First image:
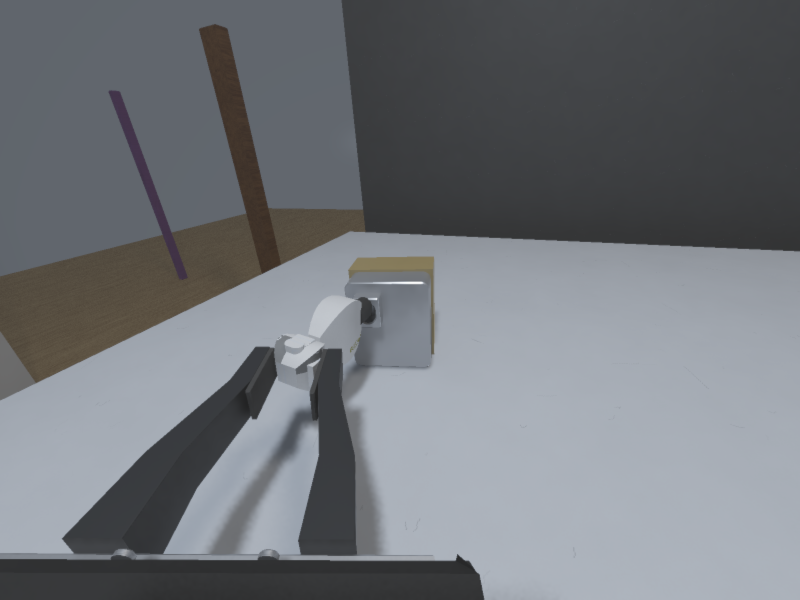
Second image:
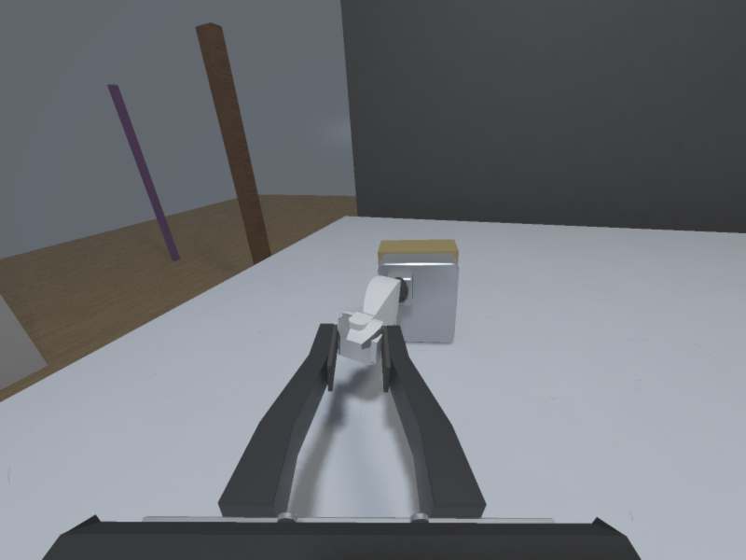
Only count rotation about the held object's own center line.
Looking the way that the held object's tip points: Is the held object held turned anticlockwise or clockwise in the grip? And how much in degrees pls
0°
